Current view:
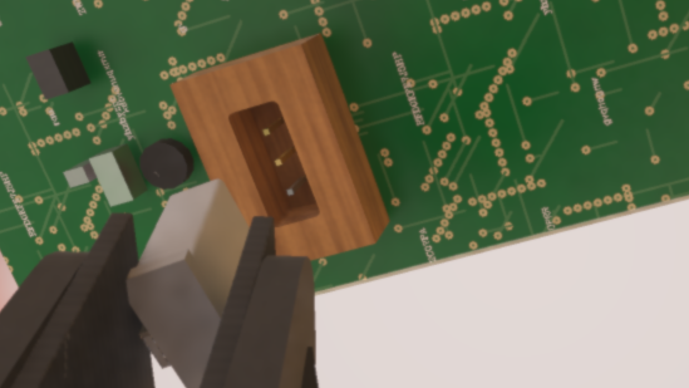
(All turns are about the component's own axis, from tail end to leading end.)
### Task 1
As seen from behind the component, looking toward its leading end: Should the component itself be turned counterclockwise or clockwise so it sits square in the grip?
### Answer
Clockwise
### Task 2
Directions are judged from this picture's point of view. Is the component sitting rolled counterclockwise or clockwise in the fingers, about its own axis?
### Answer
Counterclockwise
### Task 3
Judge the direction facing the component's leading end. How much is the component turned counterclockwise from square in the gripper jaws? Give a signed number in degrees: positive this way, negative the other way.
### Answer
-23
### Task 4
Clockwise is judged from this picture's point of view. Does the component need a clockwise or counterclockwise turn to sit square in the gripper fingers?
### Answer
Clockwise
